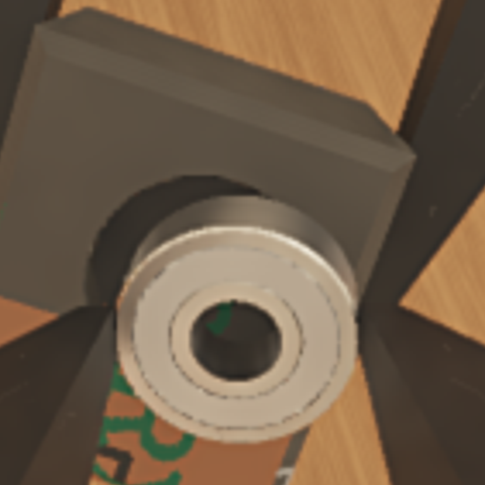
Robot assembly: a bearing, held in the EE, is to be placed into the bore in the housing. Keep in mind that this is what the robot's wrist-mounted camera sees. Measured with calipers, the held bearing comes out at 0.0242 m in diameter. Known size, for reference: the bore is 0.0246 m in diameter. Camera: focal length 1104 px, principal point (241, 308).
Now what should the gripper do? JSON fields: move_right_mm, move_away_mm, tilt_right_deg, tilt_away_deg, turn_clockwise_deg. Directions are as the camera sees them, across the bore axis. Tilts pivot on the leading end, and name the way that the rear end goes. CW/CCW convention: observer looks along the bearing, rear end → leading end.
{"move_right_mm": -4.4, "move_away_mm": -0.1, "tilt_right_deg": 4, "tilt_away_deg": -9, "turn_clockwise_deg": 0}

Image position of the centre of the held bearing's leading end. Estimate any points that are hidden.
(240, 303)

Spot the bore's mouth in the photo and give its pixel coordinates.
(200, 290)

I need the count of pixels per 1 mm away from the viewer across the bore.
8.9

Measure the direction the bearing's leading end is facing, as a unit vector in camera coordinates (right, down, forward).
[0.06, -0.46, 0.89]

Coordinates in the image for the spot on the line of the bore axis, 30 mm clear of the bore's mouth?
(189, 396)

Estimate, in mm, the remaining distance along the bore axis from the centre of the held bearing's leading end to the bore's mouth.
4.2 mm

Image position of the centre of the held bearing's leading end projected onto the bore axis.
(198, 301)

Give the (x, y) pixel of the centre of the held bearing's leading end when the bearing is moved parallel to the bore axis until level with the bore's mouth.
(240, 292)

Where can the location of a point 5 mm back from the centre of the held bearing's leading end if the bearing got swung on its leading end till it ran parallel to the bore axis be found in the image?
(241, 319)
